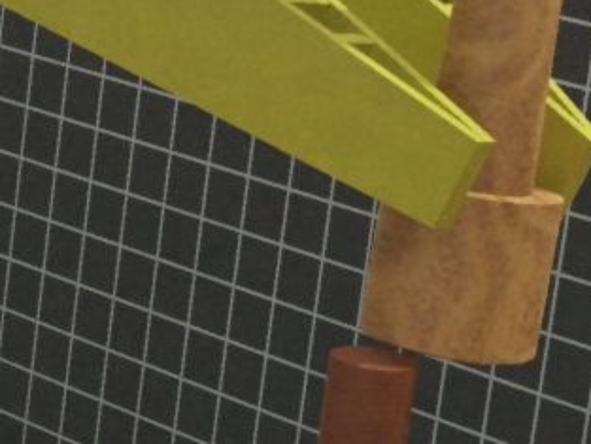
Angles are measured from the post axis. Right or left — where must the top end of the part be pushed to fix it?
It must be pushed to the left.
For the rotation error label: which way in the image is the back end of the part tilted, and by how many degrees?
Right, 2°
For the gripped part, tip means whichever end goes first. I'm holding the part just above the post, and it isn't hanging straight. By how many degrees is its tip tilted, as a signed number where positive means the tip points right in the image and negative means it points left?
-2°
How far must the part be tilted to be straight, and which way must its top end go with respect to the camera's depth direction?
2 degrees, top end toward the camera
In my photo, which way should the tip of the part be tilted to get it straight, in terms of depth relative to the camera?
Away from the camera
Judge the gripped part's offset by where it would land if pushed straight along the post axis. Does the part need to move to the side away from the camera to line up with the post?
No
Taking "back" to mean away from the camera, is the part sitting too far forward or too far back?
too far back
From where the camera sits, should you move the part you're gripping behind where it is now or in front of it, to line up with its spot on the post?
In front
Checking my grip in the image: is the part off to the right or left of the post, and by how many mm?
Right, 6.8 mm
